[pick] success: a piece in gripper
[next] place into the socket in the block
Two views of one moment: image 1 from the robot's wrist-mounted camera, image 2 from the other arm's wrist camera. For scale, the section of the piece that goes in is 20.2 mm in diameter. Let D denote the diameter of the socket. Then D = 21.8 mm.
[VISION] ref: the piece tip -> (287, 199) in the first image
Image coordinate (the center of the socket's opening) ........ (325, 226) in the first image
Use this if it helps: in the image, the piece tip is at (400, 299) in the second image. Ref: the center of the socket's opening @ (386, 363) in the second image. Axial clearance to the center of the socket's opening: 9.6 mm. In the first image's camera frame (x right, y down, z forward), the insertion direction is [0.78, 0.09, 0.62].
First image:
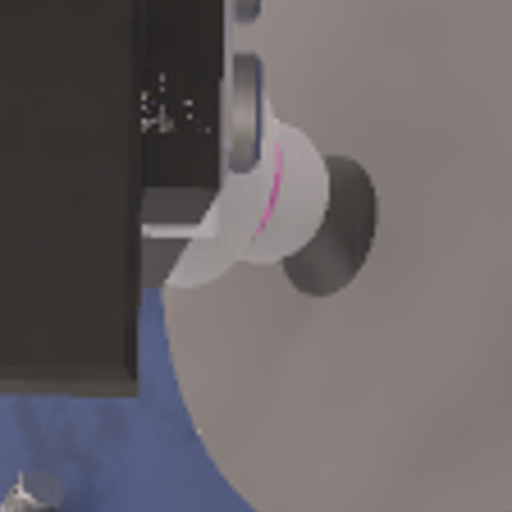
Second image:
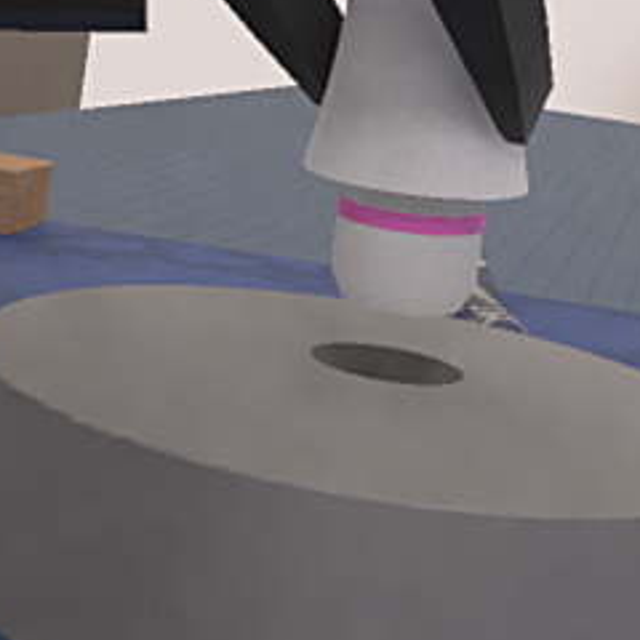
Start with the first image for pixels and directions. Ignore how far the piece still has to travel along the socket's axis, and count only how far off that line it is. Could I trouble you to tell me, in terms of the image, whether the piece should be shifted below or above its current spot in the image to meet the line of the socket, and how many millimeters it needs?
Below, 2.6 mm

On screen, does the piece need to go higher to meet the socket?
No

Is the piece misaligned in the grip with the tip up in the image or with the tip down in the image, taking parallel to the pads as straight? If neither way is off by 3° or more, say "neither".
neither

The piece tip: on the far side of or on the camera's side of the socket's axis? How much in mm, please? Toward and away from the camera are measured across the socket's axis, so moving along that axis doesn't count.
camera's side, 1.3 mm

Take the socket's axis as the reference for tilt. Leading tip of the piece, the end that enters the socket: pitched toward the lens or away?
Away

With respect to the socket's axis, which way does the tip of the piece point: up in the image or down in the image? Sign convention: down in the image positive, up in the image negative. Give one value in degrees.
+1
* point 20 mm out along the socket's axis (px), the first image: (222, 202)
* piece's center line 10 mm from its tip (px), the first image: (237, 185)
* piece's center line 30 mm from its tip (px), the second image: (425, 85)
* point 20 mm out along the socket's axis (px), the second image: (407, 222)
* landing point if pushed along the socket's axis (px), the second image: (390, 368)
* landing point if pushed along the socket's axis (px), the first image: (335, 210)

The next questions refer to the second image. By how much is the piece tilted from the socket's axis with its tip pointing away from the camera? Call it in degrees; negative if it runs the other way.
+3

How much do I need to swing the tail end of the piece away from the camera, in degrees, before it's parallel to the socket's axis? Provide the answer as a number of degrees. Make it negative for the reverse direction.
+3

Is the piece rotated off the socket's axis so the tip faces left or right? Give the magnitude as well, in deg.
right, 2°

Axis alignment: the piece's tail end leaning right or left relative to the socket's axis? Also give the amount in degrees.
left, 2°
